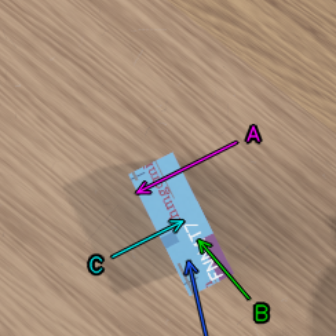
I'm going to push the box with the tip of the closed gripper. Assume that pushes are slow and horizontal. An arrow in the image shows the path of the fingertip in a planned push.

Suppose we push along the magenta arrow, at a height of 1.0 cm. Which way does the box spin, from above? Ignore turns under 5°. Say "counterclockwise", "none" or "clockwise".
counterclockwise
